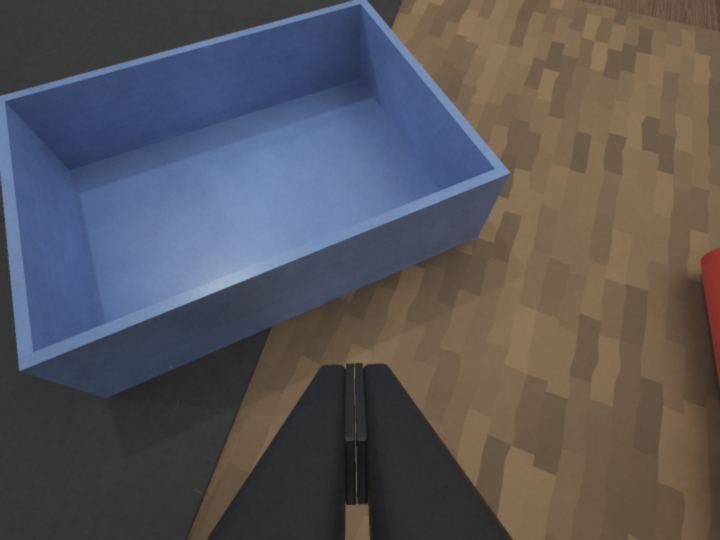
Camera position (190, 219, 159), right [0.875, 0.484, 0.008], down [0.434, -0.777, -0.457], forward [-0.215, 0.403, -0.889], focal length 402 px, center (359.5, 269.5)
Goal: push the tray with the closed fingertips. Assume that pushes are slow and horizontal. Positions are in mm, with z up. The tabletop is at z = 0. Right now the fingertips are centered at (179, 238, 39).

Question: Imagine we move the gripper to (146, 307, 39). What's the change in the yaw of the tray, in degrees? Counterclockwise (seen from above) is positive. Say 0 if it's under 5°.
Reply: 16
